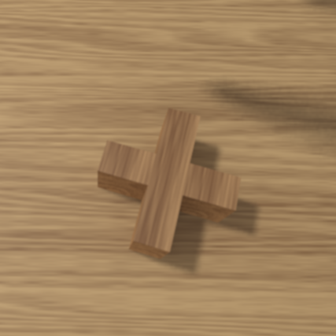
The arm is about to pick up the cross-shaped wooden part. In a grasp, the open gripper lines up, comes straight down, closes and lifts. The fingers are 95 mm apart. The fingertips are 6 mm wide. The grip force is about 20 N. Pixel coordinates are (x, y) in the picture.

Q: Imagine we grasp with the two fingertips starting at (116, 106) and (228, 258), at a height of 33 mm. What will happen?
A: The fingers miss it, and close on air.
